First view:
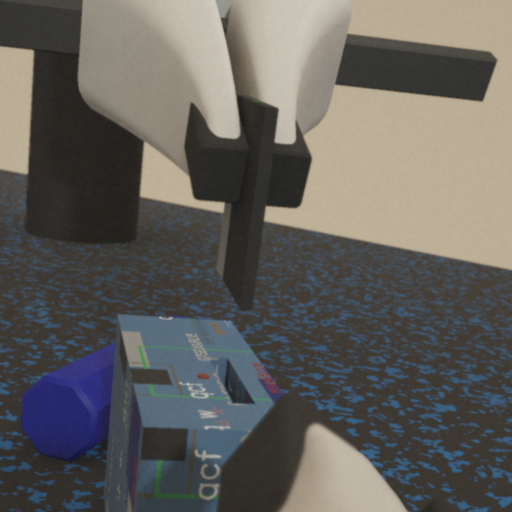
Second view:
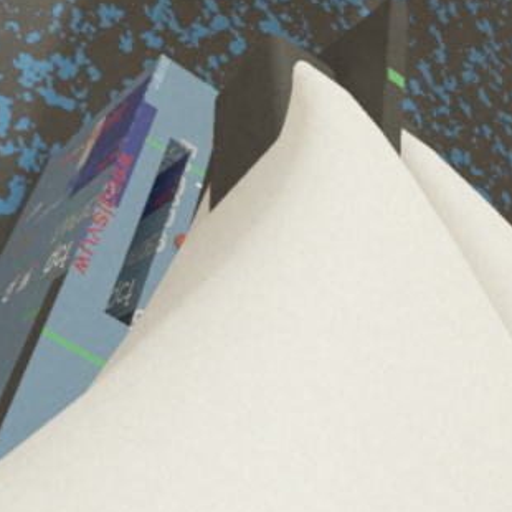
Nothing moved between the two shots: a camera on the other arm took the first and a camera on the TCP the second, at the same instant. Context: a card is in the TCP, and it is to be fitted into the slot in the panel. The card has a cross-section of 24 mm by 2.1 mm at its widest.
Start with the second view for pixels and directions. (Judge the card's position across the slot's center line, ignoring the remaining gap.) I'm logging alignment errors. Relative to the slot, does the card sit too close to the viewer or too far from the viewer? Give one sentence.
It sits too close to the viewer.
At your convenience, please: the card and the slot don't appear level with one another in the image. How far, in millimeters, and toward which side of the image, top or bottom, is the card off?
Toward the bottom, 3.2 mm
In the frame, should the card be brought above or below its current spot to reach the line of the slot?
Above
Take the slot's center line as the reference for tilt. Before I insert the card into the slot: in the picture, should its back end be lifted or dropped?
Dropped
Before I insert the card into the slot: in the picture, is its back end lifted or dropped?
Lifted
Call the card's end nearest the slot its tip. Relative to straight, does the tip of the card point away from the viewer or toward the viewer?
toward
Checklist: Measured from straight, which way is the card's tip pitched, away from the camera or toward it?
The tip is pitched 3° toward the camera.
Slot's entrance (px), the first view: (230, 378)
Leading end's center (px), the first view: (233, 289)
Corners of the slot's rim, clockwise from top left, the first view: (208, 356), (227, 357), (255, 404), (232, 403)
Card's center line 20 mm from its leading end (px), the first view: (247, 174)
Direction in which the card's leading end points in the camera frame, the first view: [-0.12, 0.95, 0.30]
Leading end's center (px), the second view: (197, 228)
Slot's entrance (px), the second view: (151, 223)
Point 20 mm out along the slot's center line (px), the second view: (238, 166)
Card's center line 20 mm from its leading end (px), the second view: (309, 148)
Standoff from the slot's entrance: 14.4 mm
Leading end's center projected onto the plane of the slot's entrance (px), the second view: (136, 264)
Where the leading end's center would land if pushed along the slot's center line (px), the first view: (224, 368)
